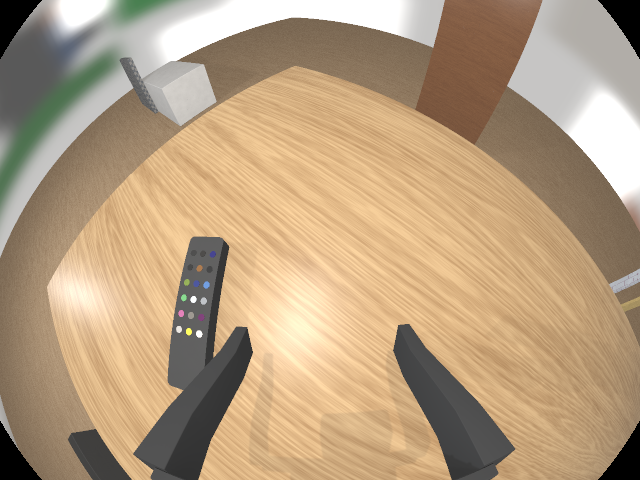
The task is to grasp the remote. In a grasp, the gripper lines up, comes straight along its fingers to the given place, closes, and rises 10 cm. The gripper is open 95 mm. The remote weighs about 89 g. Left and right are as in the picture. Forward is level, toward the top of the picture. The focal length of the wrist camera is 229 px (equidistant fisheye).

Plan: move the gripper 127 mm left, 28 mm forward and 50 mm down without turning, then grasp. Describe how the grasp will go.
It's held firmly, and lifts cleanly.
